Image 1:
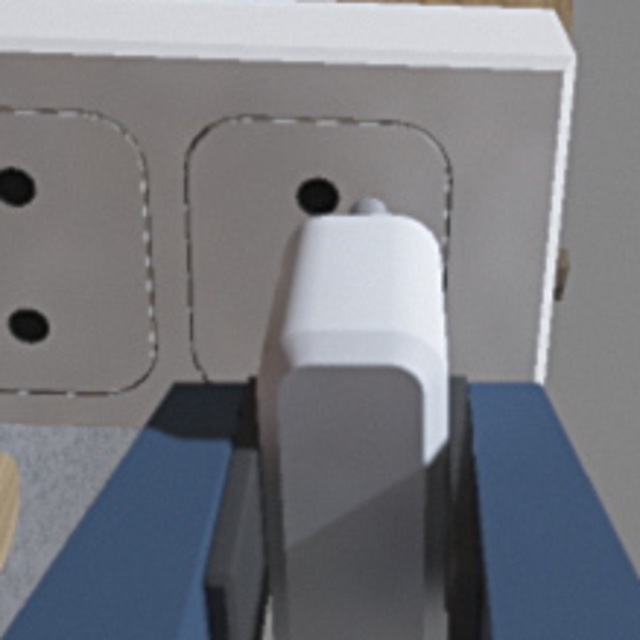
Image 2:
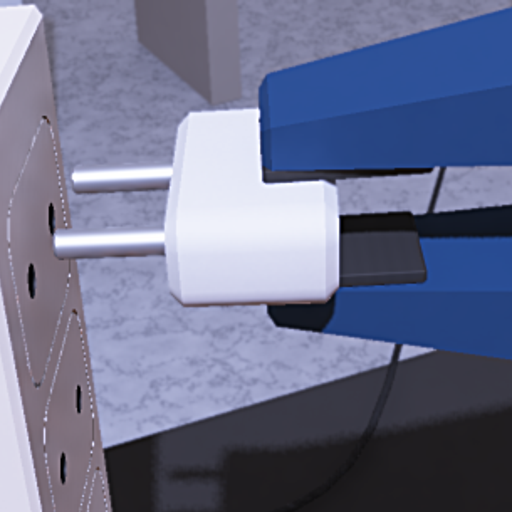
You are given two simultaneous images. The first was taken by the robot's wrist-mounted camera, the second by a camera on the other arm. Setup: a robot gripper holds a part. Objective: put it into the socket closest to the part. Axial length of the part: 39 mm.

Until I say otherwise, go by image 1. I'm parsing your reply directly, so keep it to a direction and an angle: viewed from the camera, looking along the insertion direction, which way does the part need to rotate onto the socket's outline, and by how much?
clockwise 2°
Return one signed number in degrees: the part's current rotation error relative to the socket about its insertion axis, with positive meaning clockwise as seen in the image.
-2
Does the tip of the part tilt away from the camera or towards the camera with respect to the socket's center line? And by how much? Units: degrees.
0°
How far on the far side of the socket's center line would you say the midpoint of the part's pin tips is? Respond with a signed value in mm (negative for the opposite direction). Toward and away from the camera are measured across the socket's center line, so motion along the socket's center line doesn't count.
-0.9
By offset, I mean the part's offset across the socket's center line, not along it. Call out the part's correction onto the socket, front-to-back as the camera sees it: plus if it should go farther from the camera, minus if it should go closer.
+0.9 mm
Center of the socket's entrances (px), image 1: [317, 268]
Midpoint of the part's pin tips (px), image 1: [369, 285]
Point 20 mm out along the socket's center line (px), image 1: [301, 365]
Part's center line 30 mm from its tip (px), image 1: [359, 458]
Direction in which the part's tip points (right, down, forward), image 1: [0.00, -0.36, 0.93]
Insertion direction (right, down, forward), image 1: [0.00, -0.35, 0.94]
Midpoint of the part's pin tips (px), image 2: [64, 211]
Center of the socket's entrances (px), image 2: [42, 248]
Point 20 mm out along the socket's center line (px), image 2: [172, 243]
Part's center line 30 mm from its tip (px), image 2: [267, 201]
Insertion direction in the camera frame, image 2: [-0.99, 0.02, 0.17]
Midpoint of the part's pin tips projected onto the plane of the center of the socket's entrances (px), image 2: [35, 212]
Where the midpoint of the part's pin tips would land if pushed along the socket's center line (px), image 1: [370, 266]
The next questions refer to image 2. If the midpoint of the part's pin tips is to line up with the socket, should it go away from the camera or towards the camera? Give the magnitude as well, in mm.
Away, 3.4 mm
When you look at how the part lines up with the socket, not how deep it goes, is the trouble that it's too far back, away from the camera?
No
